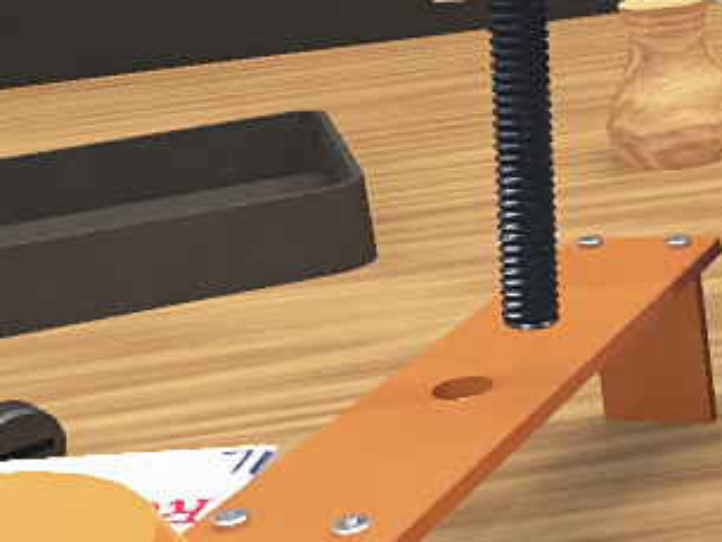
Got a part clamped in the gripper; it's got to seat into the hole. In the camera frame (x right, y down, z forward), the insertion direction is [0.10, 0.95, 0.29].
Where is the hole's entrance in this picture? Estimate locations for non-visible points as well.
(462,388)

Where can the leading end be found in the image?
(531,320)

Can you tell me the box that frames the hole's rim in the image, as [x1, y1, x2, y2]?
[431, 376, 493, 400]

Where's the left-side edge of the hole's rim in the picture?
(431,393)

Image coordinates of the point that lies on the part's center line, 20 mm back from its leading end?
(525,179)

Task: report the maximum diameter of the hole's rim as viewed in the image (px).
63 px

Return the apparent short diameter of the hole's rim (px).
22 px

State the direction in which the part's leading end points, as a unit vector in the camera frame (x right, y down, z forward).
[0.00, 0.95, 0.32]

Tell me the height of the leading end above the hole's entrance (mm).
8.0 mm

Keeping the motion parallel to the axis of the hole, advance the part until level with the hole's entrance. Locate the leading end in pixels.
(539,375)

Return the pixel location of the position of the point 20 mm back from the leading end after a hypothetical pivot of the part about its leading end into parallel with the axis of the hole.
(510,179)

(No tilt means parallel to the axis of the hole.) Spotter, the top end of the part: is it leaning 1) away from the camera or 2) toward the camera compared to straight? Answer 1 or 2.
2

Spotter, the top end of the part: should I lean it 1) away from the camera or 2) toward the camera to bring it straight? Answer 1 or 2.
1
